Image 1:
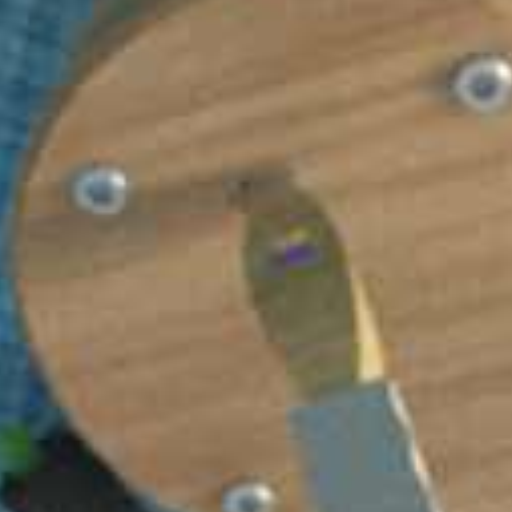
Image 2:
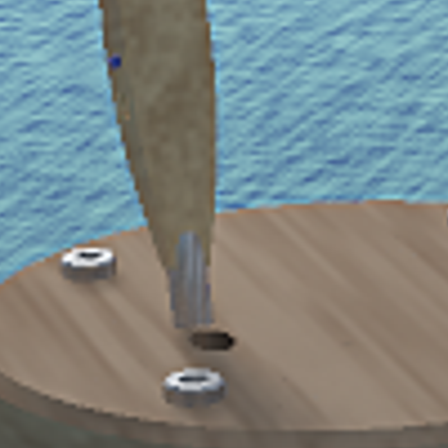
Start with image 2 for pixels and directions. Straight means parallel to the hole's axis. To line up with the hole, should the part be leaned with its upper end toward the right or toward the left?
Its upper end should be leaned toward the right.

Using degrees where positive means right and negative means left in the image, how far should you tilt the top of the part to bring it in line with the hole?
4.2°

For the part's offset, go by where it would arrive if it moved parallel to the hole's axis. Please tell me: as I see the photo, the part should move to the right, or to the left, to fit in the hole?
To the right

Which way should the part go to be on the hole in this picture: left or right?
right

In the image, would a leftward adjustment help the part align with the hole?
No

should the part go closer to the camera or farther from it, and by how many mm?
closer to the camera, 1.6 mm

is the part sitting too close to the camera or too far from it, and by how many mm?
too far from the camera, 1.6 mm

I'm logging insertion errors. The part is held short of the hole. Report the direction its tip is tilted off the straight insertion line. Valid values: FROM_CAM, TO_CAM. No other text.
TO_CAM

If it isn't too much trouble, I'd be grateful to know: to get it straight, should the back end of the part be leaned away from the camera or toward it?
Toward
